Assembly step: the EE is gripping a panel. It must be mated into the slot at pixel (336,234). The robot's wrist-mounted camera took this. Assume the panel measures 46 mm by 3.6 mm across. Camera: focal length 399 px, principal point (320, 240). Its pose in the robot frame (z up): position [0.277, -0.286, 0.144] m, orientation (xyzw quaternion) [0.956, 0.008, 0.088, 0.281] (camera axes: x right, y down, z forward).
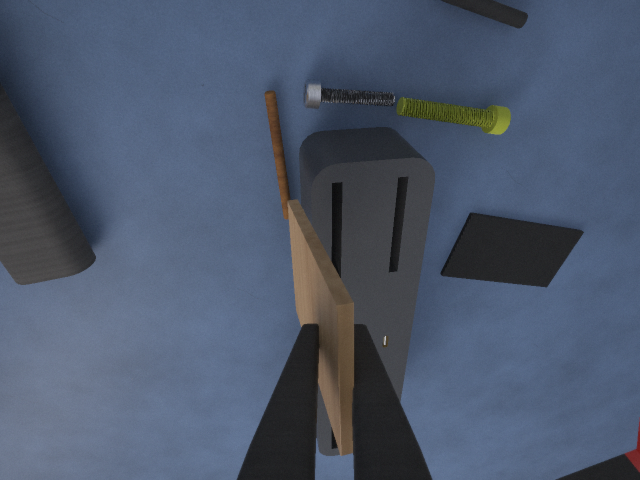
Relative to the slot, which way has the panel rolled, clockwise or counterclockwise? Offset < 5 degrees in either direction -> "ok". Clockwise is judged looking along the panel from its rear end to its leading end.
ok

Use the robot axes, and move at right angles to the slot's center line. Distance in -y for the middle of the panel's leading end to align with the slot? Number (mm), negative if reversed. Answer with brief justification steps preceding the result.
Move right ≈ 17.7 mm, along [0.96, 0.29, 0.00]
Move away from the camera ≈ 5.2 mm, along [0.29, -0.96, 0.00]
y: 17.7 × 0.29 + 5.2 × -0.96 = 0.1 mm
Answer: -0.1

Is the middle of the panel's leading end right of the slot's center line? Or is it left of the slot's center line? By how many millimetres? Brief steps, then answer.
Leading end at (296, 257), slot at (336, 234)
Gap along the axis ≈ 15.4 mm
Pushed straight in, it lands at (292, 236)
Its miss has a component of 43.2 px left
Scale that way ≈ 2.45 px/mm
Offset = 43.2 / 2.45 = 17.6 mm
Answer: left, 17.6 mm

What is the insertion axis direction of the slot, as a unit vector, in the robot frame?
[0.00, 0.00, -1.00]

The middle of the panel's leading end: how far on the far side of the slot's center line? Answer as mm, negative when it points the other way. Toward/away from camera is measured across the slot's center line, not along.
-5.2

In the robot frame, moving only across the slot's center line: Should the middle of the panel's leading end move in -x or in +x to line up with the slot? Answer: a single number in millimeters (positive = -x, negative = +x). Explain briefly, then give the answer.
Move right ≈ 17.7 mm, along [0.96, 0.29, 0.00]
Move away from the camera ≈ 5.2 mm, along [0.29, -0.96, 0.00]
x: 17.7 × 0.96 + 5.2 × 0.29 = 18.5 mm
Answer: -18.5

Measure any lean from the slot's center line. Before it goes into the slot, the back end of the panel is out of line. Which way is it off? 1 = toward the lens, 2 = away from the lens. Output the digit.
1

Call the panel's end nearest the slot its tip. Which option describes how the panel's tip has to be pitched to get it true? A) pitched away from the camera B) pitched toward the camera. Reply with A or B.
B

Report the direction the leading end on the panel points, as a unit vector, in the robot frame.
[-0.06, -0.14, -0.99]

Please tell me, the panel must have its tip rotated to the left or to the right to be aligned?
To the right.

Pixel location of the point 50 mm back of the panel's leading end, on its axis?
(330, 344)

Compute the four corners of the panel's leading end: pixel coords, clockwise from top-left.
(287, 200), (297, 199), (304, 308), (295, 309)

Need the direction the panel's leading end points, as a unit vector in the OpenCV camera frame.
[-0.23, -0.42, 0.88]

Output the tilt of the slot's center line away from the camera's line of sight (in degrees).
34 degrees

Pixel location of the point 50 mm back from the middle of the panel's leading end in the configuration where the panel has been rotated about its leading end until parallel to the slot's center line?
(318, 364)

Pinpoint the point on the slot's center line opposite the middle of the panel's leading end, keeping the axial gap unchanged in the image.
(344, 255)
